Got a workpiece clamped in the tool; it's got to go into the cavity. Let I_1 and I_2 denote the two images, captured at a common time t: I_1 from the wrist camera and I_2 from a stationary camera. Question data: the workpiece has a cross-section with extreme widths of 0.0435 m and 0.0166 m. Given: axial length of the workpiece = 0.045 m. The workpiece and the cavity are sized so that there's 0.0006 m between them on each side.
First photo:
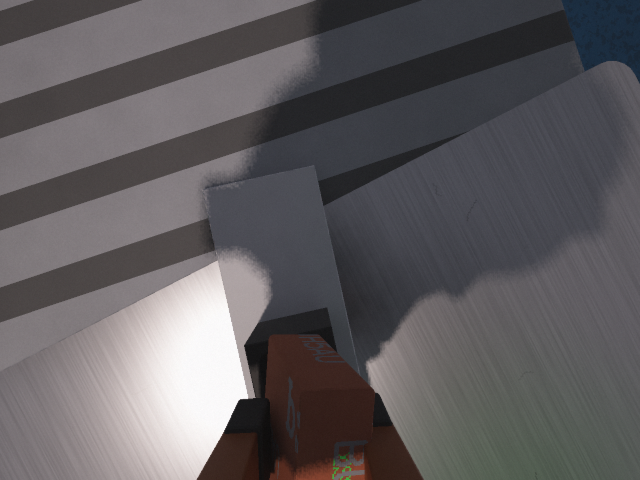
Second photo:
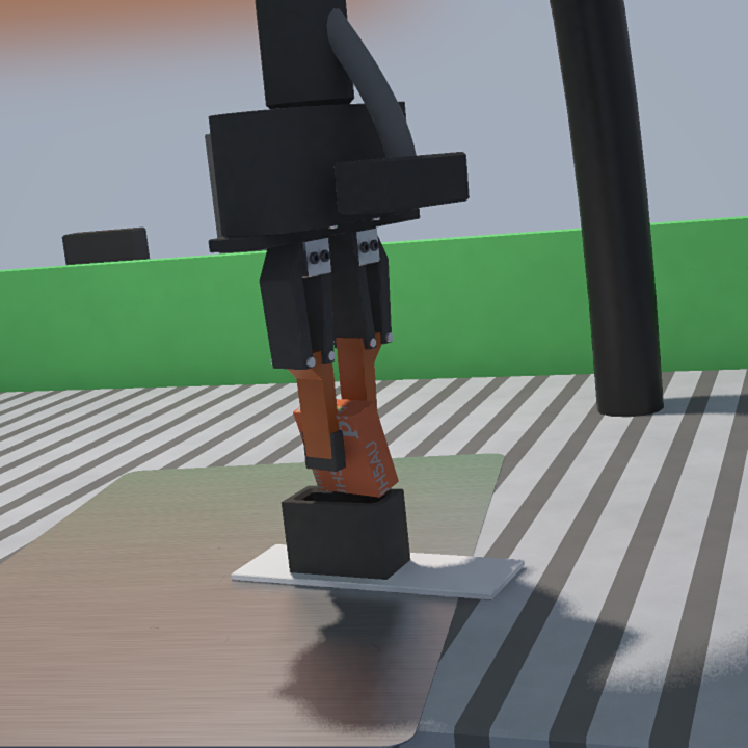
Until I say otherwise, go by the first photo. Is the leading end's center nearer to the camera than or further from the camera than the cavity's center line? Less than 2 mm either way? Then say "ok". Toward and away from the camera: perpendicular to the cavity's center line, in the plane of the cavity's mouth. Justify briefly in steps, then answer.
The first photo: leading end at [291, 403], cavity at [306, 420]
The second photo: leading end at [358, 485], cavity at [342, 495]
Let g be the gap along the axis, d the offset away from the first photo's camera, and s the offset to the right in the first photo
s ≈ -5.2 mm
In the first photo it looks -4.8 mm out along the axis: 0.39 g + 0.92 d + 0.04 s = -4.8
In the second photo it looks 4.0 mm out along the axis: 0.96 g + 0.2 d - 0.2 s = 4.0
Solving: g = 4.5 mm, d = -6.9 mm
So: Nearer
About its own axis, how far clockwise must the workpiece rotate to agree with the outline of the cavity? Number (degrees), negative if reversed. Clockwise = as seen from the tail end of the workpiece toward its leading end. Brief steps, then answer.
Across its leading end, its midline runs from [264, 404] to [316, 402]
Matched to the cavity, that would run from [264, 412] to [316, 395]
So it's rolled about 16° clockwise
So: -16
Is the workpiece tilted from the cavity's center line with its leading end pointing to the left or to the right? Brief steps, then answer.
Leading end at [291, 403]
30 mm back along its center line: [314, 453]
If it were straight, that would be at [285, 450]
The difference has a component of 29.7 px to the right
At about 4.12 px/mm, that's 29.7 / 4.12 = 7.2 mm
Its tail end leans asin(7.2 / 30) = 14° that way, so its leading end points to the left
So: Left
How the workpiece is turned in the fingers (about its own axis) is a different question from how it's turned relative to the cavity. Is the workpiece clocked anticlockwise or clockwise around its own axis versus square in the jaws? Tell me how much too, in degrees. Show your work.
Across its leading end, its midline runs from [264, 404] to [316, 402]
Square in the fingers, that would run from [264, 407] to [316, 399]
So it's rolled about 6° clockwise
So: Clockwise, 6°
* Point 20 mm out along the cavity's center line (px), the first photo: [305, 450]
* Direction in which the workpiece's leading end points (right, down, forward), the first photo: [-0.26, -0.05, 0.97]
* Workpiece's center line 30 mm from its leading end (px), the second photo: [341, 433]
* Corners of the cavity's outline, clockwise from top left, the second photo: [295, 498], [312, 488], [389, 491], [374, 502]
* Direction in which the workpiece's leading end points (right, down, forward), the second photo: [0.28, 0.90, 0.34]
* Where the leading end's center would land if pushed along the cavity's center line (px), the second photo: [359, 494]
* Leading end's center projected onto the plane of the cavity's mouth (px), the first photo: [291, 398]
